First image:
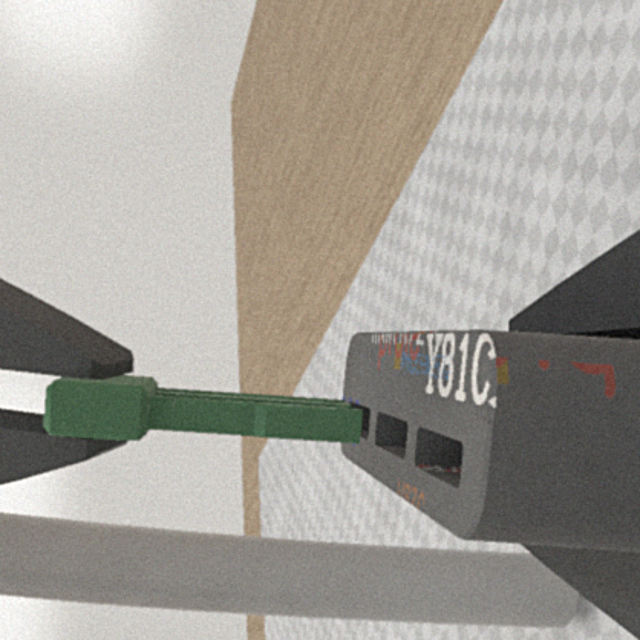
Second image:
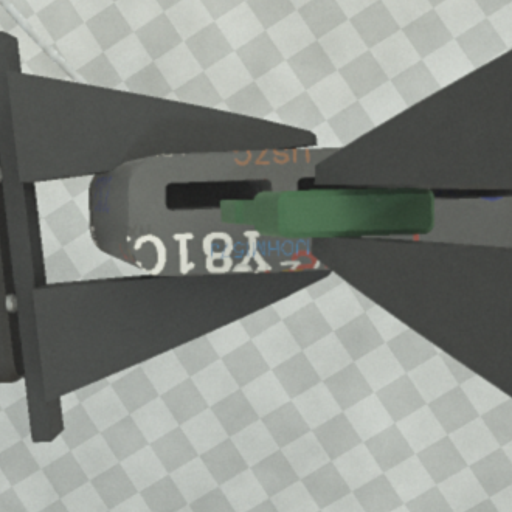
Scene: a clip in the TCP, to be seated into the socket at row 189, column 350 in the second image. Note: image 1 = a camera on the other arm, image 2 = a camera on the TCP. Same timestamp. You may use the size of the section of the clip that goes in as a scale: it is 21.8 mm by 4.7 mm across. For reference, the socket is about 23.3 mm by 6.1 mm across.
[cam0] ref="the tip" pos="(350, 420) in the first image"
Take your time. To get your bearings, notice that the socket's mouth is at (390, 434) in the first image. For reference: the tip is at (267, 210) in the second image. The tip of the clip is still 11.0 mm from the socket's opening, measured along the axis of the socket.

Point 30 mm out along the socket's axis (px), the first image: (213, 422)
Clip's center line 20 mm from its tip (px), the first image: (214, 411)
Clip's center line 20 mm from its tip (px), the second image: (304, 211)
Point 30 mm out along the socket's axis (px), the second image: (413, 188)
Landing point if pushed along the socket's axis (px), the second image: (252, 209)
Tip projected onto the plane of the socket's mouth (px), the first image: (425, 425)
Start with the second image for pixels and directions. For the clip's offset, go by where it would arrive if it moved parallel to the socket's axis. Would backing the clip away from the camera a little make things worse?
No
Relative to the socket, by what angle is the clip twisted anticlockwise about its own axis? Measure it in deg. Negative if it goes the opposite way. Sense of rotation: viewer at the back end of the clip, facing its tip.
-1
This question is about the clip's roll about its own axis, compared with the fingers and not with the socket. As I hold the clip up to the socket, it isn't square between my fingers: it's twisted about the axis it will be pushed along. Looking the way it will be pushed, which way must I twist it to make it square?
Clockwise
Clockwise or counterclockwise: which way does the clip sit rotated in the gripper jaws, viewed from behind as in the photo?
Counterclockwise
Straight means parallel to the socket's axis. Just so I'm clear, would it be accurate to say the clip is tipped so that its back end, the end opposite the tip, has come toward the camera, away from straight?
No
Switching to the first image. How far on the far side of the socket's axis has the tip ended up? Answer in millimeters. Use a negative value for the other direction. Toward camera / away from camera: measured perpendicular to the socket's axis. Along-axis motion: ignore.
-21.8
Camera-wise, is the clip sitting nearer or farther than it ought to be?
nearer
